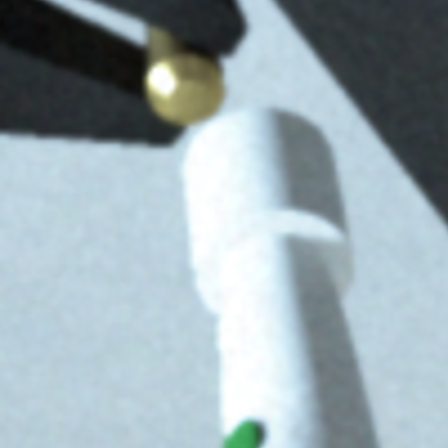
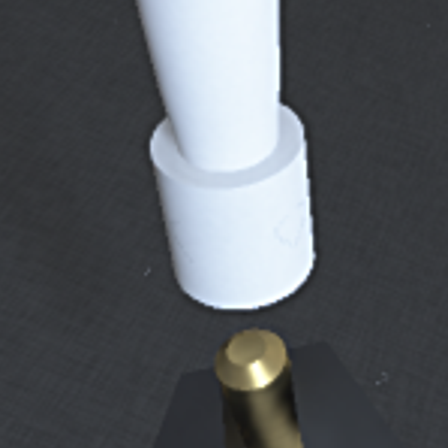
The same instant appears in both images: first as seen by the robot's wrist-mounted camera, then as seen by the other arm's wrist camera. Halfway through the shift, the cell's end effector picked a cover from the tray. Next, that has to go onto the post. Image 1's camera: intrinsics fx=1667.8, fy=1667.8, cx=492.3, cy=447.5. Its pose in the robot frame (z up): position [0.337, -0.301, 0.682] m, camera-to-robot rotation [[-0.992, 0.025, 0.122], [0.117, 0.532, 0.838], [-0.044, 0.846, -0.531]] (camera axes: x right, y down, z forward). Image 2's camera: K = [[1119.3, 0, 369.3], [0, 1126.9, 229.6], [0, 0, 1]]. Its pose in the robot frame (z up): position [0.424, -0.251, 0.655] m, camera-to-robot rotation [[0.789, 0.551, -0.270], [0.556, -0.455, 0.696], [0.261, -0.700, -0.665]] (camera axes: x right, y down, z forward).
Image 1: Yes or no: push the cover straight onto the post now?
No. Tilt the cover's rear end 9 deg closer to the camera, pivoting on its leading end. Move the cover 6.6 mm left and 6.6 mm closer to the camera. Then push it straight on.
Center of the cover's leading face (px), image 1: [261, 167]
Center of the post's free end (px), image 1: [187, 98]
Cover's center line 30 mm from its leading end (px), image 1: [290, 368]
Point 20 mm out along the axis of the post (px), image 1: [195, 197]
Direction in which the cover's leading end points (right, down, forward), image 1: [-0.18, -0.73, 0.66]
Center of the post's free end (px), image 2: [246, 349]
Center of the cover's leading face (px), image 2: [244, 260]
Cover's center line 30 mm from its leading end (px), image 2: [211, 23]
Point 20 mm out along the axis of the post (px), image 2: [202, 225]
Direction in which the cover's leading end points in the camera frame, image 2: [0.02, 0.74, 0.67]
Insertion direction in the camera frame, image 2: [0.12, 0.65, 0.75]
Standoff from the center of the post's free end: 3.5 mm
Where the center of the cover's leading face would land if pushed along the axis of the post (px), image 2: [250, 279]
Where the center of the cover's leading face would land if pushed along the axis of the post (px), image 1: [258, 151]
